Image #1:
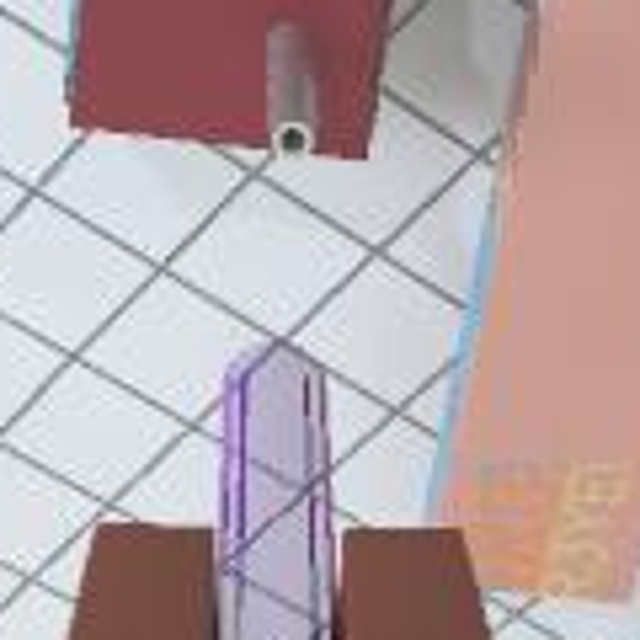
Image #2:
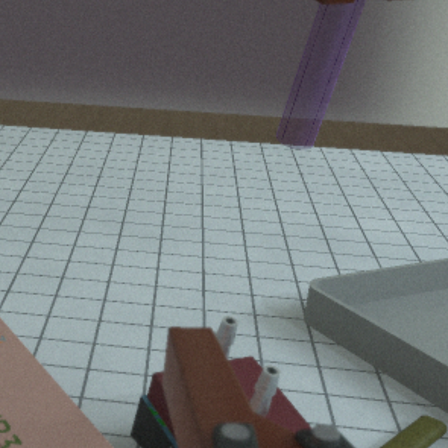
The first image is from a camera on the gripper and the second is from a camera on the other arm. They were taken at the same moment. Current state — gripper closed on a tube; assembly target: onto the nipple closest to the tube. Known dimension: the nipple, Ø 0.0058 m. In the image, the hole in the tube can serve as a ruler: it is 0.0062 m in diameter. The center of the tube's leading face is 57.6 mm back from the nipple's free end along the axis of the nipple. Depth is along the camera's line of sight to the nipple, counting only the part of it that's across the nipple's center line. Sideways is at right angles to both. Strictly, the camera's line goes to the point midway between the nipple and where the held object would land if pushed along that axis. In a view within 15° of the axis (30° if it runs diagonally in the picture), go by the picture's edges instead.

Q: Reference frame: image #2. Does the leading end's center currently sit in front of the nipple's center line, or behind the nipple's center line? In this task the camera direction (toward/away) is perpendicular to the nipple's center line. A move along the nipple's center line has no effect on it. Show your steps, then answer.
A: Image #2: leading end at (294, 141), nipple at (230, 320)
Image #1: leading end at (274, 386), nipple at (292, 140)
Let g be the gap along the axis, d the offset away from image #2's camera, and s the offset to the right in image #2
s ≈ 1.8 mm
In image #2 it looks 47.9 mm out along the axis: 0.82 g + 0.57 d = 47.9
In image #1 it looks -2.0 mm across the axis (right is positive): -0.75 d - 0.66 s = -2.0
Solving: g = 57.7 mm, d = 1.1 mm
Answer: behind

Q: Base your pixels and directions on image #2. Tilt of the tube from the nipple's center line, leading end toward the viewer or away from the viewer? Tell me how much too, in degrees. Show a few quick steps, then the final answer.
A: If it were straight, the tube would be seen about 67° from end-on
It's seen about 65° from end-on
Its back end leans 67 - 65 = 2° toward the viewer, so its leading end points away from the viewer
Answer: 2° away

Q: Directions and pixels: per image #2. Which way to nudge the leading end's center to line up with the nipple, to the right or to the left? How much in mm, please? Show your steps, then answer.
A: Leading end at (294, 141), nipple at (230, 320)
Gap along the axis ≈ 57.6 mm
Pushed straight on, it lands at (236, 320)
Its miss has a component of 6.2 px to the right
Scale that way ≈ 3.54 px/mm
Offset = 6.2 / 3.54 = 1.8 mm
Answer: 1.8 mm left
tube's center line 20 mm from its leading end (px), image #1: (275, 494)
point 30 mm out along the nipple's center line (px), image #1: (294, 259)
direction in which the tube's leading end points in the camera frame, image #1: [-0.01, -0.47, 0.88]
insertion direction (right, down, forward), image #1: [0.00, -0.51, 0.86]
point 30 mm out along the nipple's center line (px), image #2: (257, 233)
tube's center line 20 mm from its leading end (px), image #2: (320, 66)
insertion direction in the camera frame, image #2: [-0.11, 0.80, 0.59]
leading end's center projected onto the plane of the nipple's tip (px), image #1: (274, 135)

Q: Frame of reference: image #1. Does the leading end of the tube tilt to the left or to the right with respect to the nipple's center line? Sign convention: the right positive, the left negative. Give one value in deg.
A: 0
